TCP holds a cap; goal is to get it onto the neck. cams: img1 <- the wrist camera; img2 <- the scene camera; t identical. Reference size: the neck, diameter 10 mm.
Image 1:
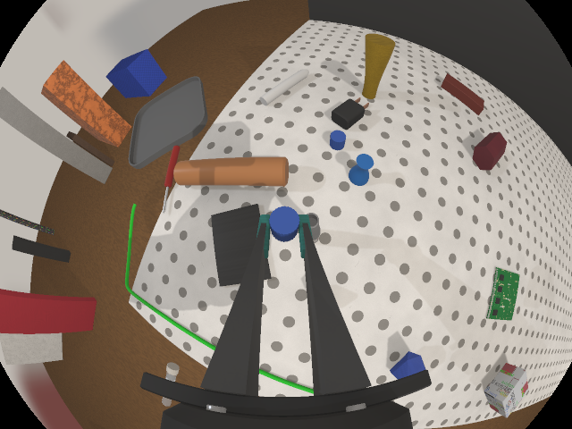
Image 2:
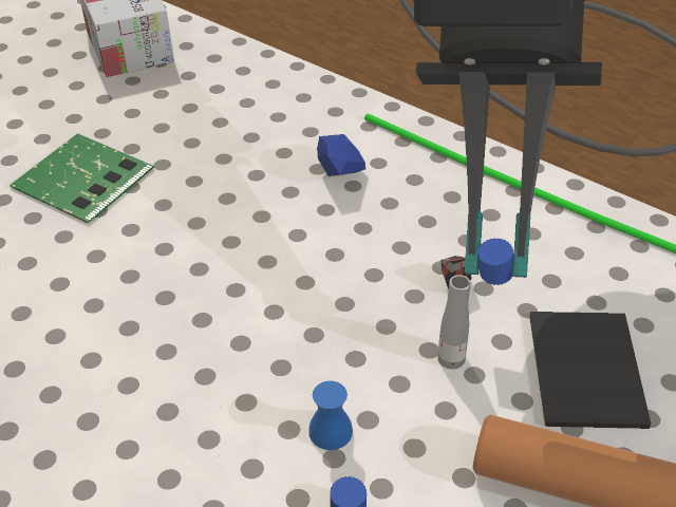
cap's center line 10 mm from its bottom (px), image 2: [495, 258]
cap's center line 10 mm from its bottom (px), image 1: [284, 223]
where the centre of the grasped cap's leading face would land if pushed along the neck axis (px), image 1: [285, 230]

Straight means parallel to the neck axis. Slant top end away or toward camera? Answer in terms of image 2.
away

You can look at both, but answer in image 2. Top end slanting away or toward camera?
toward
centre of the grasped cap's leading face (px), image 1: [284, 229]

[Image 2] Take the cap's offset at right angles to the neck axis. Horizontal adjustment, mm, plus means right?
-16.4 mm
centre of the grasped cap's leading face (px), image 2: [496, 271]
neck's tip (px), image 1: [311, 220]
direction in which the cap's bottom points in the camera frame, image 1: [-0.01, 0.40, 0.92]
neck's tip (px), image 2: [460, 282]
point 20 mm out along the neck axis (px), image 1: [310, 210]

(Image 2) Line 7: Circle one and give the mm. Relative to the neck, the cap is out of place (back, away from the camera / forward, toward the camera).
Back, away from the camera, 5.5 mm

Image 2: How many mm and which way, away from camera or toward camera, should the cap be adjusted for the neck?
5.5 mm toward the camera.
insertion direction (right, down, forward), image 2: [0.01, 0.71, 0.70]
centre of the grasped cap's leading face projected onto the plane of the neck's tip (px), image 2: [495, 278]
